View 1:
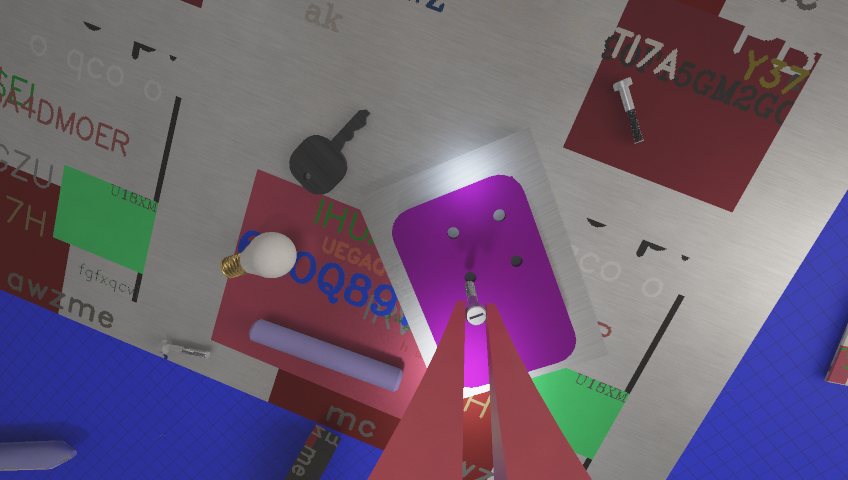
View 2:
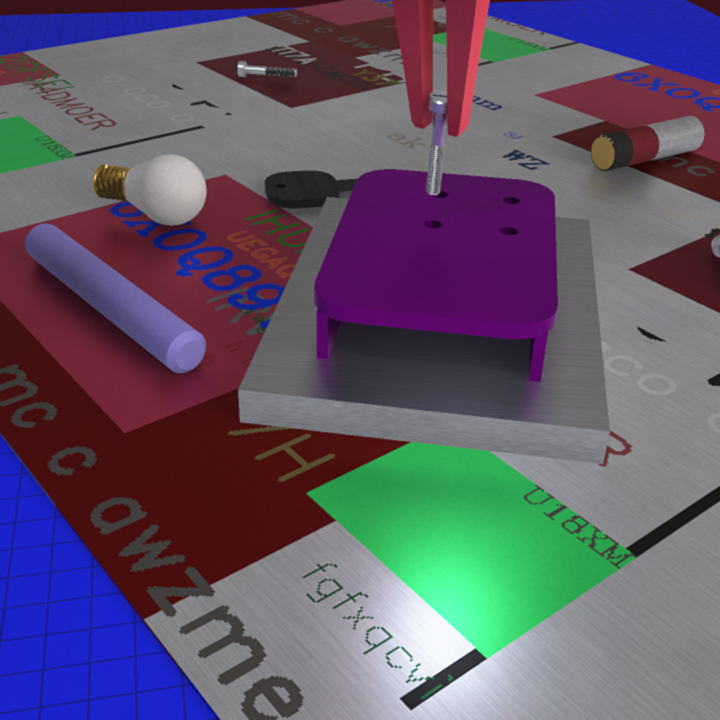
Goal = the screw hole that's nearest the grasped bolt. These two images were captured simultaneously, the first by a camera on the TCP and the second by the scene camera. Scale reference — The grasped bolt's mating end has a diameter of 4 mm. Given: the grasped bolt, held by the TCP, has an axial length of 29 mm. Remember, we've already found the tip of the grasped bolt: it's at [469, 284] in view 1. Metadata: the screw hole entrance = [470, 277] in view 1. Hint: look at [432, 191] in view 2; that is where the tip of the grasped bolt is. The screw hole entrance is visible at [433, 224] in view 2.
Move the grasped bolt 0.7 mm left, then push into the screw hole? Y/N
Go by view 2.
No. That move goes the wrong way. Swing the grasped bolt's rear end 8° away from the camera, pivoting on its tip. Move the grasped bolt 0.7 mm right. Then guide it straight in.

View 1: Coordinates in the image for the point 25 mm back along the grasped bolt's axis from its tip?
[475, 311]

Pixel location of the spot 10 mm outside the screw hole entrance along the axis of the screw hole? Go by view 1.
[470, 283]

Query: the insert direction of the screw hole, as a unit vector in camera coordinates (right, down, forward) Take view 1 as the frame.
[0.11, -0.18, 0.98]

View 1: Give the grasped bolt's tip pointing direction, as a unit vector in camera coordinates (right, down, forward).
[0.02, -0.28, 0.96]

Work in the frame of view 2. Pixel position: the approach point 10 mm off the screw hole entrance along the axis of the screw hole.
[435, 191]

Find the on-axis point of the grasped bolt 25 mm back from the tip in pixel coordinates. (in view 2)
[441, 109]

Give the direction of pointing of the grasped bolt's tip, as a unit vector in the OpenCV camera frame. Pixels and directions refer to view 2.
[-0.04, 0.76, 0.65]

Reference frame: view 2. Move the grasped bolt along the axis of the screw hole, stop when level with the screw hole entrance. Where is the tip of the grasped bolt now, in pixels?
[430, 224]

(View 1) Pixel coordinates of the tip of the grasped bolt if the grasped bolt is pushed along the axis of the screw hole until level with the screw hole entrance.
[469, 278]

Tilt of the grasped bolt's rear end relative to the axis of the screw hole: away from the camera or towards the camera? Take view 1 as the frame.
away

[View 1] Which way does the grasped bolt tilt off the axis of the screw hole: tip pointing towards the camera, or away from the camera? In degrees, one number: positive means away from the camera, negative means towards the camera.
-6
